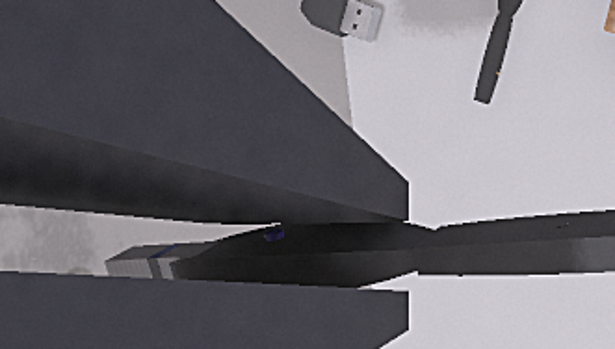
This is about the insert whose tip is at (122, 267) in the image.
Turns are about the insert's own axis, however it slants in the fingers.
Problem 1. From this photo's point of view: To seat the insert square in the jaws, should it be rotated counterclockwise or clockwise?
Clockwise
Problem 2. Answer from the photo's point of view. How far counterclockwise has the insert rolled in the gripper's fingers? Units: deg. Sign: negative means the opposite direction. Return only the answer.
22
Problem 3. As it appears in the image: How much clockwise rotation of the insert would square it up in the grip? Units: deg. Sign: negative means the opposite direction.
22
